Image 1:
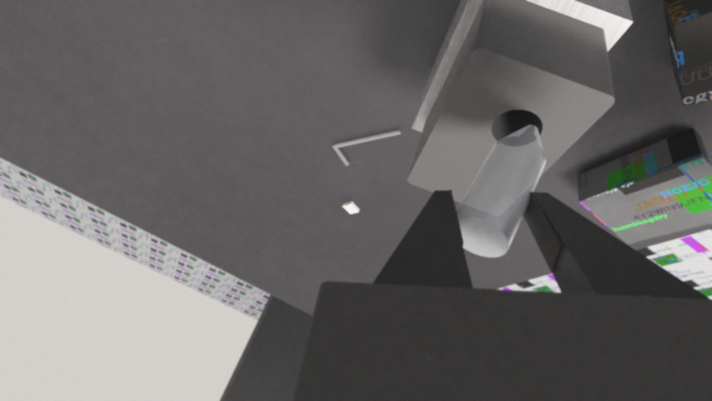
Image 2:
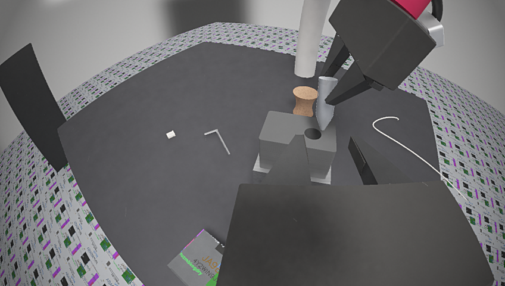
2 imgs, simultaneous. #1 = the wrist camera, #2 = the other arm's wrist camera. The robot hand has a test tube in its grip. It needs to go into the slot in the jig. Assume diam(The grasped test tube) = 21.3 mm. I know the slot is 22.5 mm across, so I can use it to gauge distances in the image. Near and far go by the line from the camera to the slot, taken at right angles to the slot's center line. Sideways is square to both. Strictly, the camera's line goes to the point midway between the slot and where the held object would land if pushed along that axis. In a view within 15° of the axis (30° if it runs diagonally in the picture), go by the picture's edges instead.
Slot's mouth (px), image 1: x=516, y=128
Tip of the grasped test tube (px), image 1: x=531, y=129
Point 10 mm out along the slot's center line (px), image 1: x=514, y=143
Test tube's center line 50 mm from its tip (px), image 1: x=491, y=210
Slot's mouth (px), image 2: x=312, y=133
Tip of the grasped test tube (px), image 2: x=322, y=129
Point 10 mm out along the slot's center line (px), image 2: x=314, y=127
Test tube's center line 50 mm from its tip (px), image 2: x=327, y=90
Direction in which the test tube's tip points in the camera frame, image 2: [0.02, 0.86, 0.50]
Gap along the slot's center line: 10.9 mm
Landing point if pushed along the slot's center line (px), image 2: x=320, y=135
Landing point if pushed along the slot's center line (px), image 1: x=532, y=114
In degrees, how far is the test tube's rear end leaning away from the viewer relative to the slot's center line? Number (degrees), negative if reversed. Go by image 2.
13
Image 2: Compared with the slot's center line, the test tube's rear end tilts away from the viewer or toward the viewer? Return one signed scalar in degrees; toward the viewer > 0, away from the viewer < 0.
-13
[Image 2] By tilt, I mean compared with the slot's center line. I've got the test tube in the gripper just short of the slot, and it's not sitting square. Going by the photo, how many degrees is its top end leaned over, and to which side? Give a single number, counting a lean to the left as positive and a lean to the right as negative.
5°
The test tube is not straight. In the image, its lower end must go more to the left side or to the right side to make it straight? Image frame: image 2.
left
